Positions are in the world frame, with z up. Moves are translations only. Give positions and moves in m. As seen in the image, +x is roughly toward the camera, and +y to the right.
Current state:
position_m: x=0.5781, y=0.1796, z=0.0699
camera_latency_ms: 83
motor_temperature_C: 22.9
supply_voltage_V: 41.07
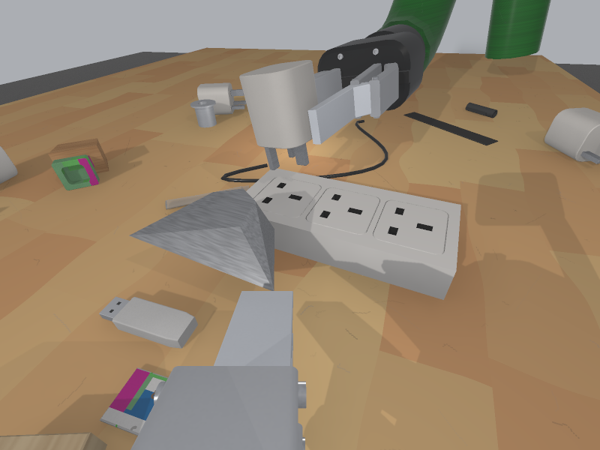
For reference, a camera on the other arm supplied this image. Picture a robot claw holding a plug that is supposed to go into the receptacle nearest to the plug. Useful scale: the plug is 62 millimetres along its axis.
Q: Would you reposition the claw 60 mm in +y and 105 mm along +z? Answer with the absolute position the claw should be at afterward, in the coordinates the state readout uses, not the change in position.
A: x=0.5781, y=0.2396, z=0.1749
